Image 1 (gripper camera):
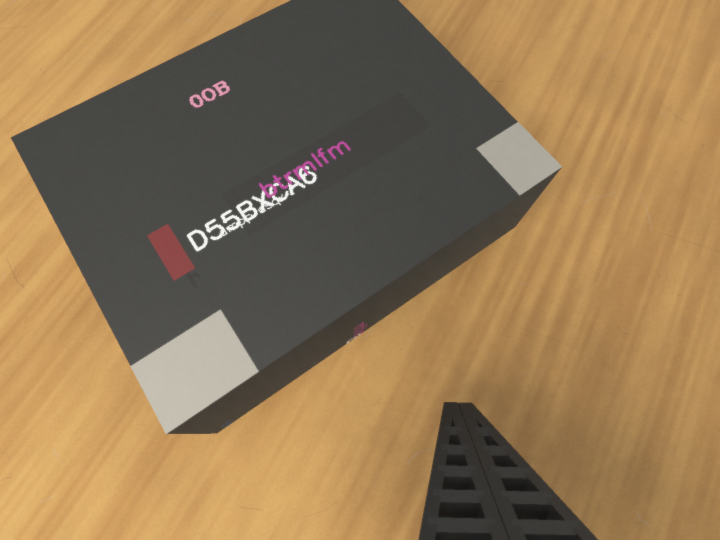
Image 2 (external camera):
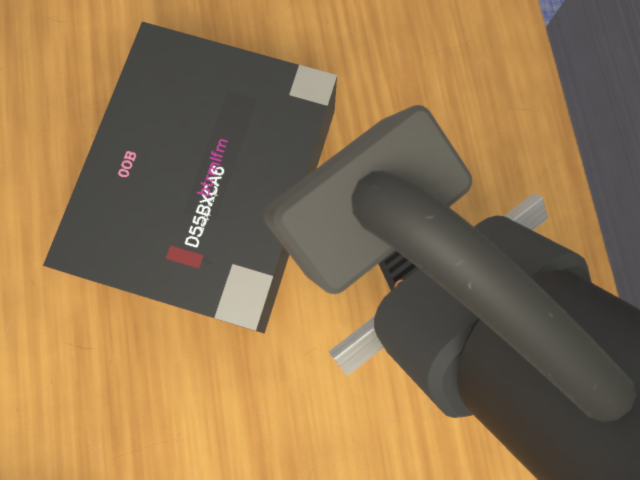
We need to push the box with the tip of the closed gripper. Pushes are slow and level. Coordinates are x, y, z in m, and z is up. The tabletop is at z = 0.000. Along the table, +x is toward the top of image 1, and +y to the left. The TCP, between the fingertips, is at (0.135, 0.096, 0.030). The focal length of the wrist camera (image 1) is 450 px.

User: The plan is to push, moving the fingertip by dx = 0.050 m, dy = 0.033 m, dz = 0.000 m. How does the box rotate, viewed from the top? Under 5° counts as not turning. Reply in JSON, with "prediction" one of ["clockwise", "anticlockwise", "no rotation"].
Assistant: {"prediction": "no rotation"}

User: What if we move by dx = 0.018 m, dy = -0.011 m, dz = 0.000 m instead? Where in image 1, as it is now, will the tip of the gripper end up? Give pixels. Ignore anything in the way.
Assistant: (491, 343)

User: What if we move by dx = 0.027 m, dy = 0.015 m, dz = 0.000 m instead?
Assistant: (401, 314)

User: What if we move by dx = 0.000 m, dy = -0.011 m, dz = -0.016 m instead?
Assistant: (482, 410)

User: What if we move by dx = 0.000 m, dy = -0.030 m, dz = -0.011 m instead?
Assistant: (548, 410)

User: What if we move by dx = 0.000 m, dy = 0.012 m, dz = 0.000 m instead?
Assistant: (413, 409)

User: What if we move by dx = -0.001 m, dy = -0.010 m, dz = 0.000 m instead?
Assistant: (491, 412)
